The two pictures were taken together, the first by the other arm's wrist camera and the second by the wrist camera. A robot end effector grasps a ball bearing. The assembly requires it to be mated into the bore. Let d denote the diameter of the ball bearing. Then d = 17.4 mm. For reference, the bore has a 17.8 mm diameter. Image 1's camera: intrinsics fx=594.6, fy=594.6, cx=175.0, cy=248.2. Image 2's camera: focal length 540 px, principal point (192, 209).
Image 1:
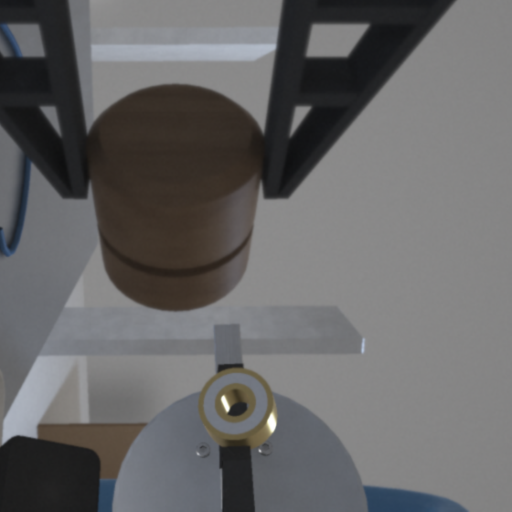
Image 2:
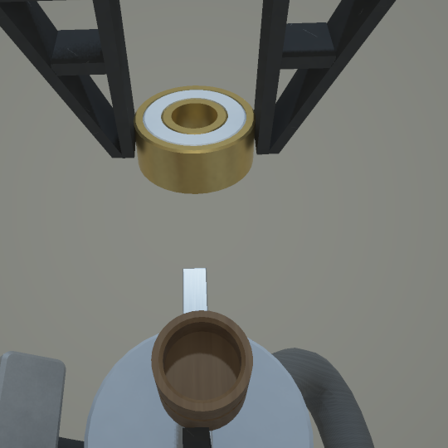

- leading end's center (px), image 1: (235, 402)
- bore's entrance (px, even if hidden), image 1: (175, 250)
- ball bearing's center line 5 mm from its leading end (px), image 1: (239, 411)
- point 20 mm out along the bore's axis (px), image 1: (175, 318)
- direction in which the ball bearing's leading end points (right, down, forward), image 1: [-0.26, -0.61, -0.75]
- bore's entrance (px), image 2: (202, 358)
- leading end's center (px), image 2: (195, 156)
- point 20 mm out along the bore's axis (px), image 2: (201, 326)
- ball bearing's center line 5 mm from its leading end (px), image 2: (194, 128)
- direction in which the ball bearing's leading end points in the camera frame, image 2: [0.02, 0.74, 0.67]
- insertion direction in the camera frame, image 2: [0.02, 0.54, 0.84]
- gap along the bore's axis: 55.2 mm
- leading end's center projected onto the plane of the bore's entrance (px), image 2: (199, 301)
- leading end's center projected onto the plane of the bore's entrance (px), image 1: (262, 251)
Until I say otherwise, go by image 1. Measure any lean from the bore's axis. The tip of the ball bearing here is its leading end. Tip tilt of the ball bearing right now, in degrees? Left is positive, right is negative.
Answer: +15°
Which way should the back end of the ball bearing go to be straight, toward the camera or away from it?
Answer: Toward the camera, by 2°.
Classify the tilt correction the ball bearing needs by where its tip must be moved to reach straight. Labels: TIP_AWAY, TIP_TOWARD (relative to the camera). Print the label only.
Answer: TIP_AWAY
